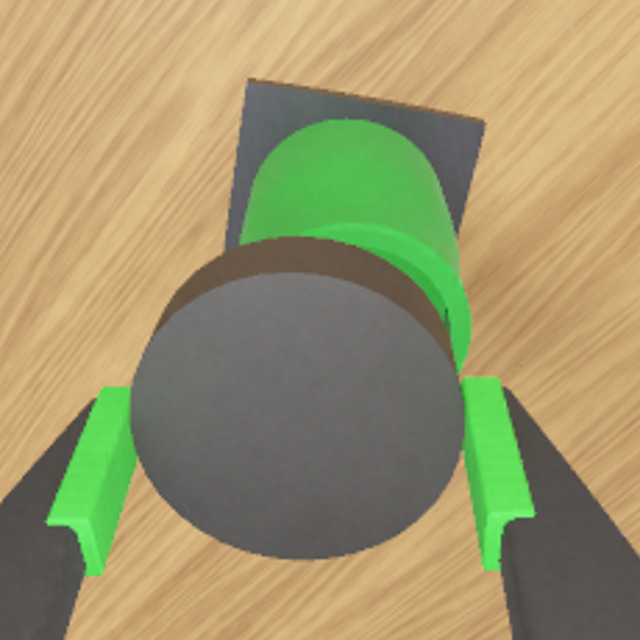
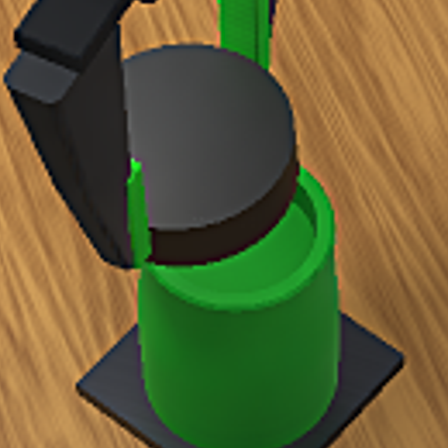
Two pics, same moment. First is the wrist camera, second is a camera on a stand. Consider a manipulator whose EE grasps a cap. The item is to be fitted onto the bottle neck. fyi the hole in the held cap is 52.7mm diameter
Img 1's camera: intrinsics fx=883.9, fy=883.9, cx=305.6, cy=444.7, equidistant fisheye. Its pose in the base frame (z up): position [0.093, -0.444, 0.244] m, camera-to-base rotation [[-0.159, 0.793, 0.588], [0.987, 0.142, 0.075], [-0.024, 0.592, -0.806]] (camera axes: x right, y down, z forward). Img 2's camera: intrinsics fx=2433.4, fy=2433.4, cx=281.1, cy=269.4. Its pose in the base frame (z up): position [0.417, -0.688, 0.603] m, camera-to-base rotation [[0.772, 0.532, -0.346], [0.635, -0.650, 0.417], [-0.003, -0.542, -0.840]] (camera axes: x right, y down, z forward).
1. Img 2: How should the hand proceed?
Tilt the cap's rear end 4° right, pivoting on its leading end. Shift the cap 11.6 mm right and 4.1 mm away from the camera. Then slide it straight on.
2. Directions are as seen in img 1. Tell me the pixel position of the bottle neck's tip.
(351, 337)
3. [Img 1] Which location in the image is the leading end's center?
(301, 381)
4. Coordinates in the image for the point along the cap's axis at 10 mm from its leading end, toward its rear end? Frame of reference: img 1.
(297, 409)
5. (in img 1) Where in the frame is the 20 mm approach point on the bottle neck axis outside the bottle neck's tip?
(353, 387)
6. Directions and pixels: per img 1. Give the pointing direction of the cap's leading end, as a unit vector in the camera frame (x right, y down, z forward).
[0.06, -0.54, 0.84]
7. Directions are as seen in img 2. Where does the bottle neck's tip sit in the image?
(236, 224)
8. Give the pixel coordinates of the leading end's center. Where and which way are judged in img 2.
(187, 173)
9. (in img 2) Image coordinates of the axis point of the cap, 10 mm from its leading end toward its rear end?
(183, 150)
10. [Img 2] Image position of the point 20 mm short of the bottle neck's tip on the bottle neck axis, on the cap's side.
(234, 180)
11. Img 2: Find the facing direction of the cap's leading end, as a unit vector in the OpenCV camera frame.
[0.07, 0.54, 0.84]
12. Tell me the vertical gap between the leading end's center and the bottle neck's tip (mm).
29.8
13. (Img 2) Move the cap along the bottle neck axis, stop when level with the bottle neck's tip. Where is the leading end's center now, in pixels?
(191, 239)
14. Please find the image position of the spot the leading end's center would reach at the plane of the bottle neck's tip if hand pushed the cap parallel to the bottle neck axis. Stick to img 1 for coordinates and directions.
(305, 305)
